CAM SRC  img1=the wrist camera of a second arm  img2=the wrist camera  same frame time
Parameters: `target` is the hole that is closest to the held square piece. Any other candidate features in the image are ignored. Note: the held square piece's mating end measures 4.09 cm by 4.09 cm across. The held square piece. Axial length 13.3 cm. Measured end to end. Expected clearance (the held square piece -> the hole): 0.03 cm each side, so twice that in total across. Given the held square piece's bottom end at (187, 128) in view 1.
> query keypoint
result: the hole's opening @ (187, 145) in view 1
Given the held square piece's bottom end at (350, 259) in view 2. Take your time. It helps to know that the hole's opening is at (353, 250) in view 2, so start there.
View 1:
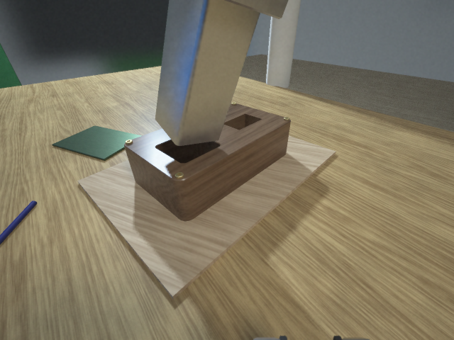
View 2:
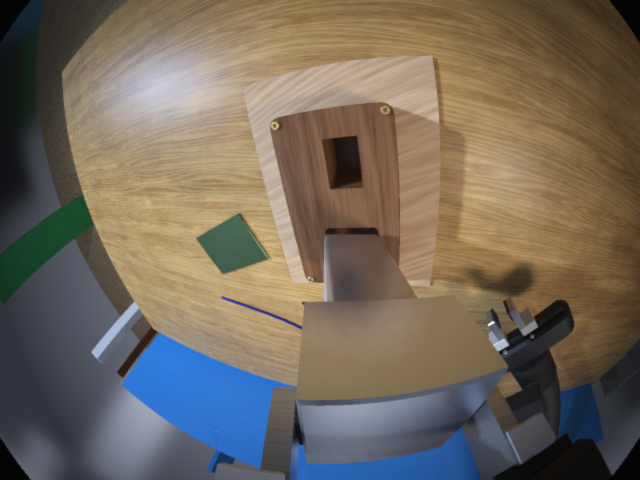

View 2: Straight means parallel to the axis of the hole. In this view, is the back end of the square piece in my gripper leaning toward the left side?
No
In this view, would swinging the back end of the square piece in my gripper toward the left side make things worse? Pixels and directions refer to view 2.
No
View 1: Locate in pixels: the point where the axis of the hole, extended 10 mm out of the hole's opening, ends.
(186, 135)
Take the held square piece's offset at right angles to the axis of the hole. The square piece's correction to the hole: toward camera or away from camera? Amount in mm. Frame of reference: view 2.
Away from camera, 1.7 mm.
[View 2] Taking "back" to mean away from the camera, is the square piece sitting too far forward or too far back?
too far forward
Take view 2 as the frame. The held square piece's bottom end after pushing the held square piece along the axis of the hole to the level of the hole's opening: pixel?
(353, 248)
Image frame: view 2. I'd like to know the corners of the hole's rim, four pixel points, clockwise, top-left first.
(325, 228), (378, 227), (379, 270), (332, 269)
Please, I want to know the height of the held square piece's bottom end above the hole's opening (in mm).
14.9
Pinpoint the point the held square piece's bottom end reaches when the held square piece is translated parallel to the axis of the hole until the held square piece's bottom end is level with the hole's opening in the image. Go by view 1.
(189, 144)
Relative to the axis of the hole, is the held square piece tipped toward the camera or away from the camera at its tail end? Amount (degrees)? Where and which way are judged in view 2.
14° toward
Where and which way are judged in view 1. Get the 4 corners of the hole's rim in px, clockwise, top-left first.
(153, 146), (191, 131), (221, 144), (183, 164)
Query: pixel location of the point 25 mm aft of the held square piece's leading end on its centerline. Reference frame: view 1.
(193, 101)
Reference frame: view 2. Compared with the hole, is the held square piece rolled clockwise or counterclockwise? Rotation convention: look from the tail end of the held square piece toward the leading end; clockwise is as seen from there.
Clockwise
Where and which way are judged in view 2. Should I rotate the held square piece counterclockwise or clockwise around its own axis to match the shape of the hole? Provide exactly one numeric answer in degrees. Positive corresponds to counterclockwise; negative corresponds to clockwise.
+8
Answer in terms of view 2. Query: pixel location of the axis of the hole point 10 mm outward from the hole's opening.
(351, 257)
